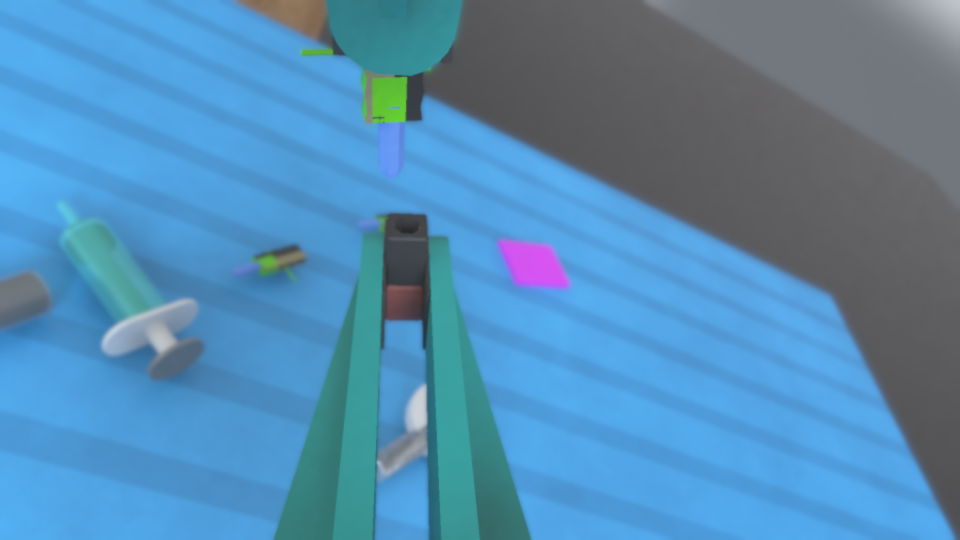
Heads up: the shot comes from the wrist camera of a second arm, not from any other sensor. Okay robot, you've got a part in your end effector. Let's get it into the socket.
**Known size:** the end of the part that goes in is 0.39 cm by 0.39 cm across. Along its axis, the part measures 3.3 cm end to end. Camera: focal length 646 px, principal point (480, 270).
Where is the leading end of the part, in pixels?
(391, 174)
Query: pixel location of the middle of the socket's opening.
(407, 225)
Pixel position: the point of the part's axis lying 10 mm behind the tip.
(391, 122)
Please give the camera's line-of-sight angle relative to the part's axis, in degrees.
53
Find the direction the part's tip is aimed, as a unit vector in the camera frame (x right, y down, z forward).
[-0.11, 0.70, 0.71]
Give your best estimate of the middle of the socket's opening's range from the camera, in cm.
11.6 cm
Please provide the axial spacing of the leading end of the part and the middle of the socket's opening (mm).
11.4
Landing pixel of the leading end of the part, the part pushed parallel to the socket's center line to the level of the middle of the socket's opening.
(389, 224)
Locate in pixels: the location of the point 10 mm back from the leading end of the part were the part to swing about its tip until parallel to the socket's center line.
(392, 122)
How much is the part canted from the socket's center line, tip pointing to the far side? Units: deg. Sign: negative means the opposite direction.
-1
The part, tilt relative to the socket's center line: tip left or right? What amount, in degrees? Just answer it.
0 deg
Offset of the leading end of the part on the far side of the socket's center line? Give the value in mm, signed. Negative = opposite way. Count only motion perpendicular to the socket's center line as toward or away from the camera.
-0.1
